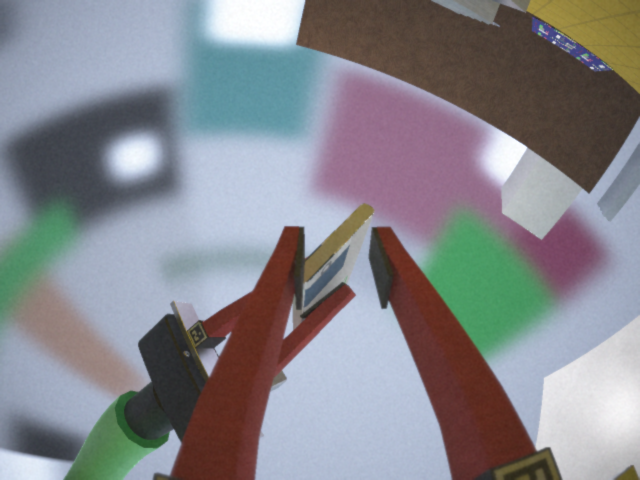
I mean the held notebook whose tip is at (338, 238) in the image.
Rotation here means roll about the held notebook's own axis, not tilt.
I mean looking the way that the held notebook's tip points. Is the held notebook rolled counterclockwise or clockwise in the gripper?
clockwise
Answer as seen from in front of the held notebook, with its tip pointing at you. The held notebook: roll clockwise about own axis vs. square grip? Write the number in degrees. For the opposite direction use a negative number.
-17
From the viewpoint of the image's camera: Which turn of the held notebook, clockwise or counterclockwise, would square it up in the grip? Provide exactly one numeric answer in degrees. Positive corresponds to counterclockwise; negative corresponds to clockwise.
-17
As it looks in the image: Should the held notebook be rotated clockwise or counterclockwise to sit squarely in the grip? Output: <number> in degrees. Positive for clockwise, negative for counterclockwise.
17
